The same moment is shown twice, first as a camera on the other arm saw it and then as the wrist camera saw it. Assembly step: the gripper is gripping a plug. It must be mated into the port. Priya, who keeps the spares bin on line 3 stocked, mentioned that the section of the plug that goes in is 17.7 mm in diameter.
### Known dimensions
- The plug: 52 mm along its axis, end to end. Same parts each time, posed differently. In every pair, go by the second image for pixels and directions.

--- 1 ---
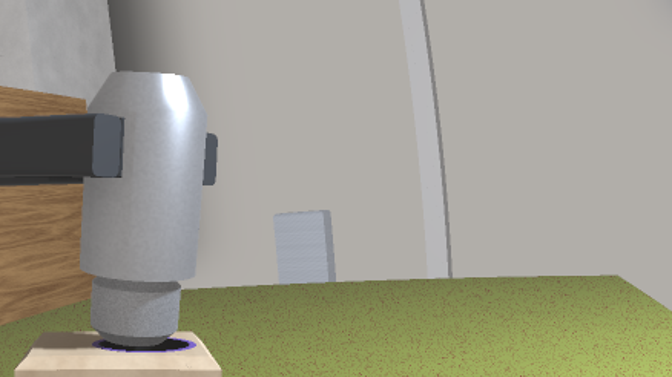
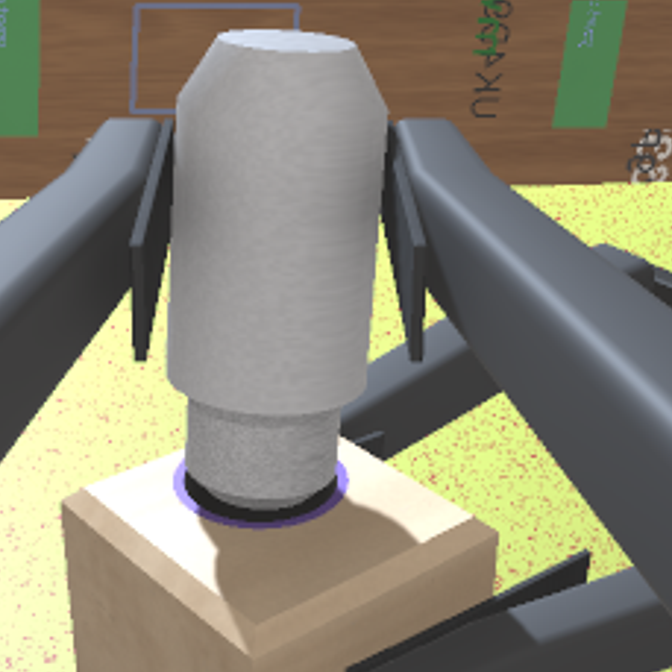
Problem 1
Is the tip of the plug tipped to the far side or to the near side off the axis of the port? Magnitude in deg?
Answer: 7 degrees to the near side
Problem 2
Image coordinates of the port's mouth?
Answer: [260, 479]
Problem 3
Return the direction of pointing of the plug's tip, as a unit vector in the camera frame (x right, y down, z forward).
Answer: [-0.07, 0.98, 0.21]

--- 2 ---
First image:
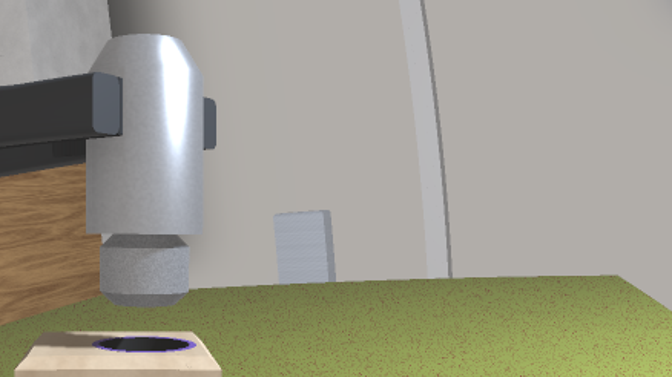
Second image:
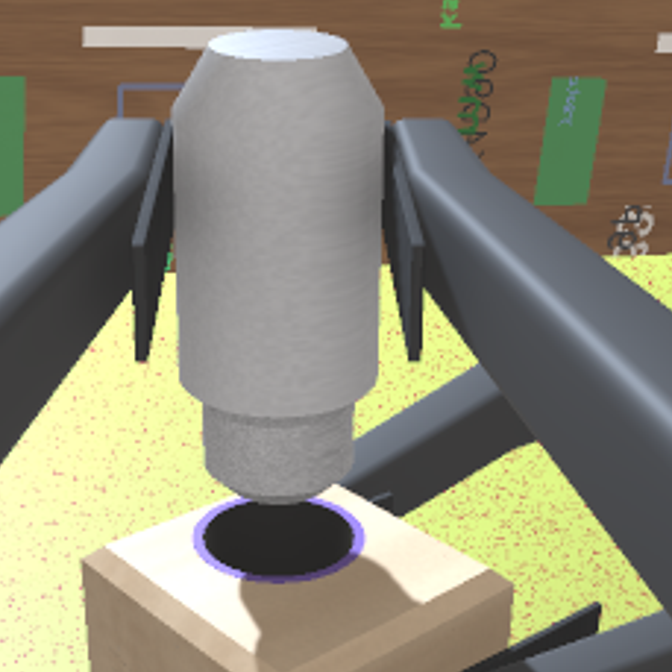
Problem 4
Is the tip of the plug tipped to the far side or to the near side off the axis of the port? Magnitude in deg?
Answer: 0 degrees
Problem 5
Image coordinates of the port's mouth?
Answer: [278, 536]
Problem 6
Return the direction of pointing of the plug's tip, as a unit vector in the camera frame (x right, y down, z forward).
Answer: [-0.01, 0.96, 0.27]

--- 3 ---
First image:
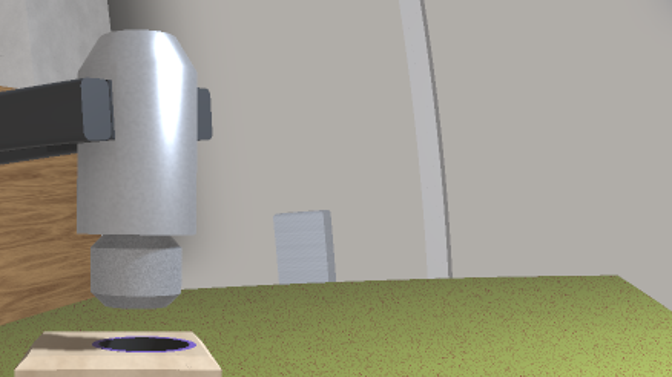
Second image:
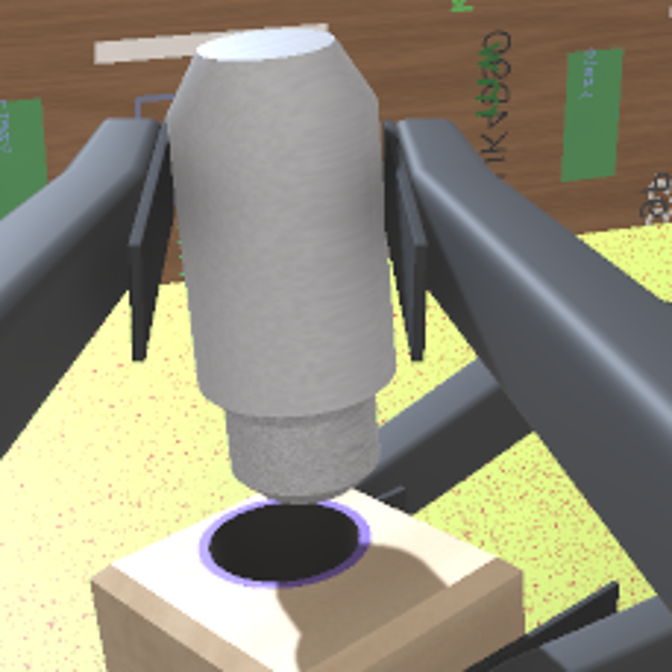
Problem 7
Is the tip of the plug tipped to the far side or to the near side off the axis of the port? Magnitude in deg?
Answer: 1 degree to the near side
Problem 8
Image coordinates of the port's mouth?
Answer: [284, 540]
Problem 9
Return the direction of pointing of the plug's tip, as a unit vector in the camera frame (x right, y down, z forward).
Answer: [0.08, 0.96, 0.27]

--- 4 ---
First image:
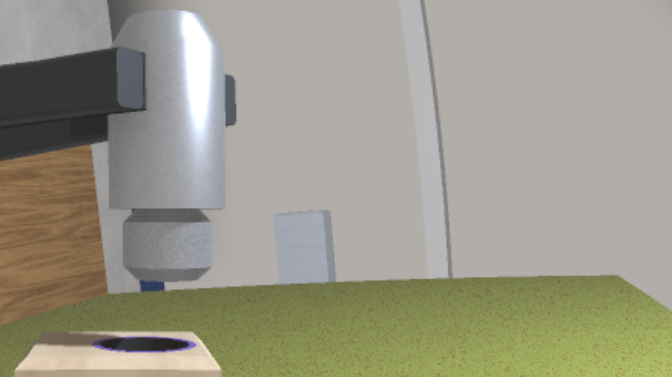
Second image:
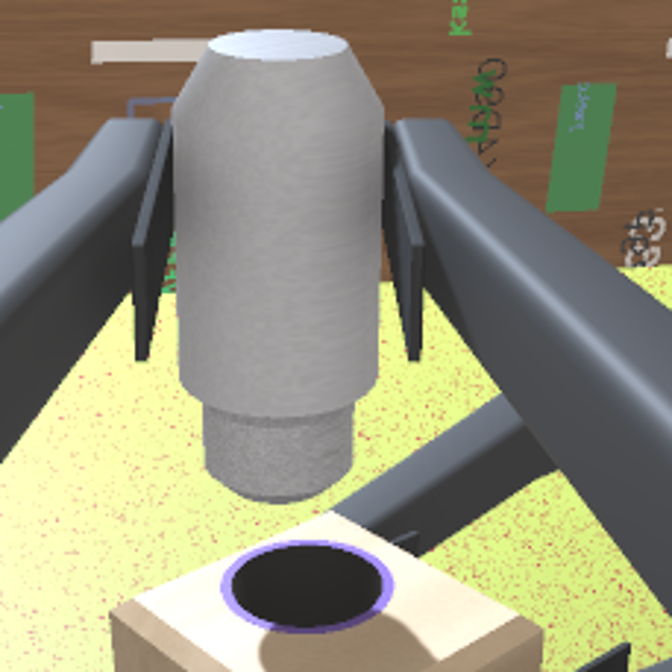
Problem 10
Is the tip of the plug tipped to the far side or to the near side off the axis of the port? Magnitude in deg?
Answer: 0 degrees
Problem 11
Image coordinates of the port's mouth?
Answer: [307, 584]
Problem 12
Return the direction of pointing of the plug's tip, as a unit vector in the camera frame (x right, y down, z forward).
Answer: [-0.01, 0.96, 0.27]

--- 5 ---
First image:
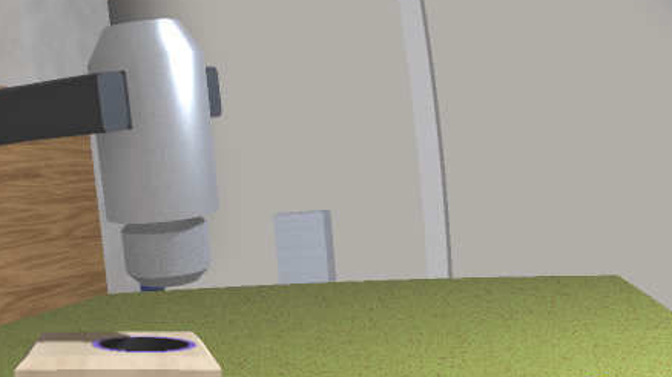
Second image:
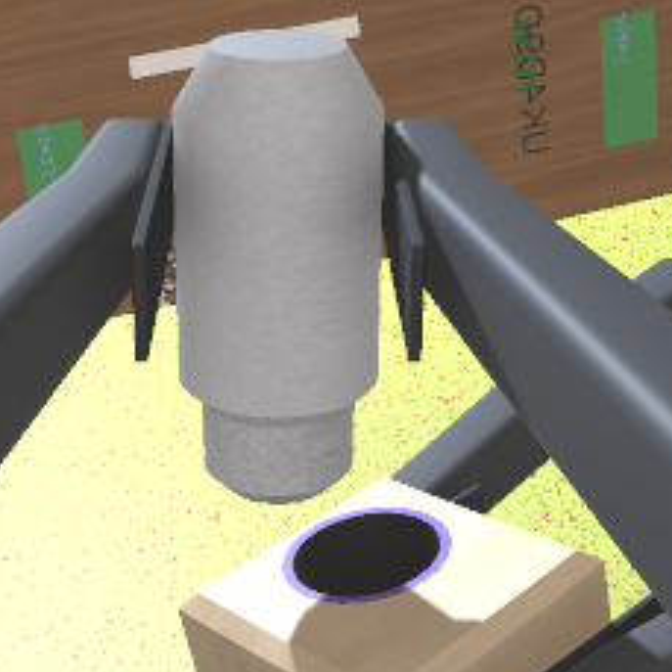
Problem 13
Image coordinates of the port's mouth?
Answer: [366, 553]
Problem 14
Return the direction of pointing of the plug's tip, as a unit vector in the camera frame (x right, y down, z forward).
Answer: [-0.01, 0.96, 0.27]
